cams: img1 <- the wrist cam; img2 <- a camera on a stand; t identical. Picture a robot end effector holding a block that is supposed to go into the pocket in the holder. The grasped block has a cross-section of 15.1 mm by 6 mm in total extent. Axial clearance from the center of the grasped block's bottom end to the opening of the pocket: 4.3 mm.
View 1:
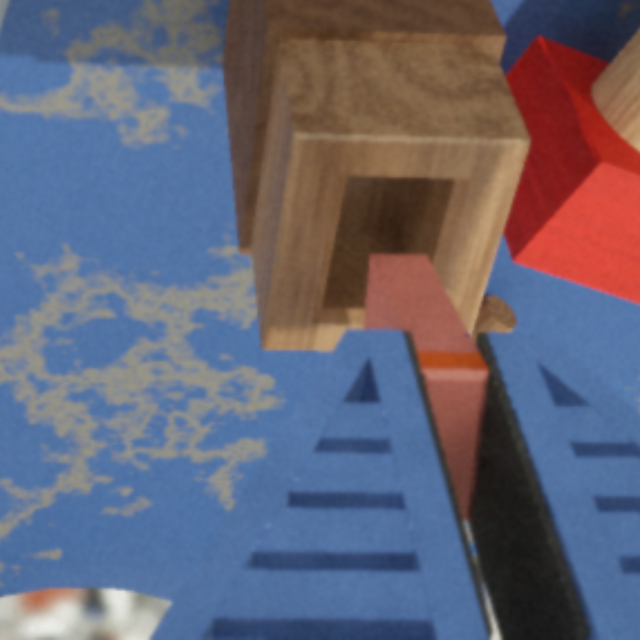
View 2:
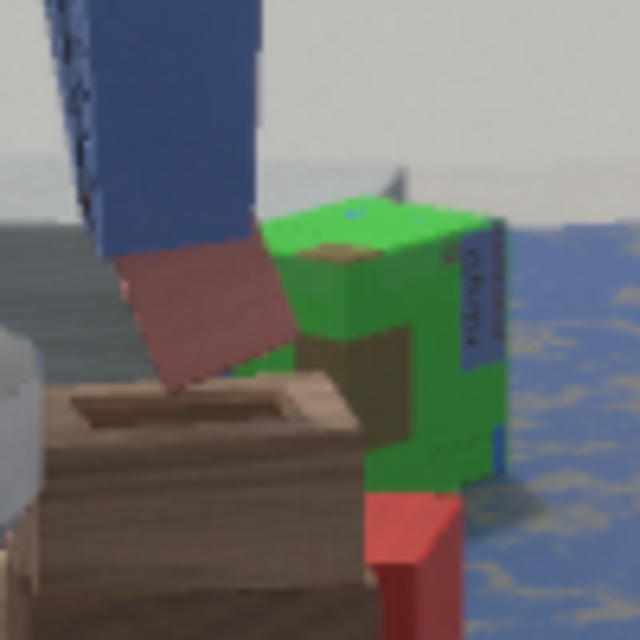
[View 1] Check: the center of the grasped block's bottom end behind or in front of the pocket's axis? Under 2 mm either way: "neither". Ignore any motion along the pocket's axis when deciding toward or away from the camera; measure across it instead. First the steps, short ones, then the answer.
View 1: leading end at (390, 317), pocket at (387, 254)
View 2: leading end at (231, 362), pocket at (186, 407)
Let g be the gap along the axis, d the offset away from view 1's camera, and s the offset to the right in view 1
s ≈ -1.1 mm
In view 1 it looks 6.3 mm out along the axis: 0.75 g + 0.66 d = 6.3
In view 2 it looks 4.7 mm across the axis (right is positive): 0.9 d - 0.43 s = 4.7
Solving: g = 4.3 mm, d = 4.7 mm
Answer: Behind
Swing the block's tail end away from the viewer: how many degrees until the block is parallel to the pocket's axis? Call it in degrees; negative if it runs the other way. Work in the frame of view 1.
+20
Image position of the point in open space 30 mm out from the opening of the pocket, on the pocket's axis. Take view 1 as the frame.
(449, 525)
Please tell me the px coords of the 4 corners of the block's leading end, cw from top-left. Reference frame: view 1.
(374, 256), (419, 257), (406, 375), (363, 375)
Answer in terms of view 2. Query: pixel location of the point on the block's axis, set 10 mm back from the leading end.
(197, 274)
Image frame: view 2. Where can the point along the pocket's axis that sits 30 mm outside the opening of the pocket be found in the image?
(185, 118)
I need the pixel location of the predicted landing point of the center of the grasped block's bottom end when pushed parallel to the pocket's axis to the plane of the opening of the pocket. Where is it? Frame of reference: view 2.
(232, 403)
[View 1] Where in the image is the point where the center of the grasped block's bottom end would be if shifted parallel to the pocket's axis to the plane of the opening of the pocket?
(383, 285)
